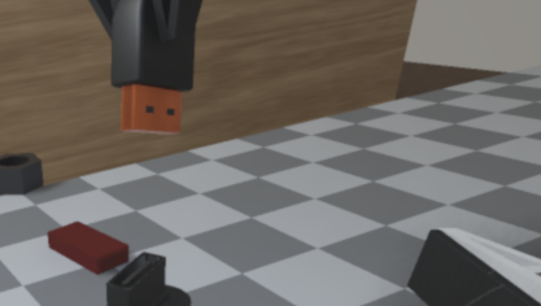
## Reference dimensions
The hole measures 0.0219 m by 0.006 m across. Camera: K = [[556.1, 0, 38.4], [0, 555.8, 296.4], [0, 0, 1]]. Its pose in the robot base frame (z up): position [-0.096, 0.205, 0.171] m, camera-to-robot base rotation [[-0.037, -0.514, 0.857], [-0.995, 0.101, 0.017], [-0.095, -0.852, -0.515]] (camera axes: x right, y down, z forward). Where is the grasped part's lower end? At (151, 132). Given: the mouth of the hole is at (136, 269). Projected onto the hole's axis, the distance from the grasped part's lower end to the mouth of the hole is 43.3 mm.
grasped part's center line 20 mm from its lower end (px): (153, 56)
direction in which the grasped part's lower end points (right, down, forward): [0.01, 0.98, 0.20]
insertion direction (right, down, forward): [0.10, 0.85, 0.51]
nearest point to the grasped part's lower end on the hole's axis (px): (136, 134)
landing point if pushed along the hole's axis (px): (150, 267)

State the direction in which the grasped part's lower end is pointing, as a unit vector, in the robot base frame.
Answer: [-0.33, 0.09, -0.94]

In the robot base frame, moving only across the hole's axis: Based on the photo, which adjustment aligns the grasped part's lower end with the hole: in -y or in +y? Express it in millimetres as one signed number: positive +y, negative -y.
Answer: 4.5

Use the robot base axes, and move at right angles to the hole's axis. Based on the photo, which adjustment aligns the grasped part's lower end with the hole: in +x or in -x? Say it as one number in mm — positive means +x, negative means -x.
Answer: -0.6

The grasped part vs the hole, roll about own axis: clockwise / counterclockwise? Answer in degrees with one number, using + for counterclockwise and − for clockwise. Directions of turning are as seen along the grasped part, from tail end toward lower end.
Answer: -11

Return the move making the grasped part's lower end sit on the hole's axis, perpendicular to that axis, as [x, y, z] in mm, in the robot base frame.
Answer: [-0.6, 4.5, 0.0]

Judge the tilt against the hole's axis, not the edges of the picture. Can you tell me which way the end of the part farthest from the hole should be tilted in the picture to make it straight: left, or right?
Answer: Left

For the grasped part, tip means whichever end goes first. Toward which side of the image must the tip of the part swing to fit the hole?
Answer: Right

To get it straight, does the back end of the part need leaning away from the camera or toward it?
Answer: Toward the camera

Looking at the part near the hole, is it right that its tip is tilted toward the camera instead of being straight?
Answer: Yes
